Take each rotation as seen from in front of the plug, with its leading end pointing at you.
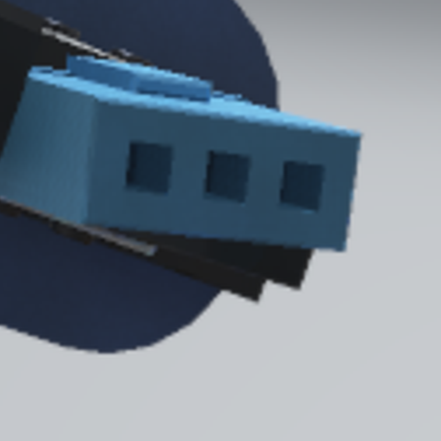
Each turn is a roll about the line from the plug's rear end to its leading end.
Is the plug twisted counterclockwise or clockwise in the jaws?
counterclockwise
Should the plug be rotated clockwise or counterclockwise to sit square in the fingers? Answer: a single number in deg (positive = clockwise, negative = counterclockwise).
13
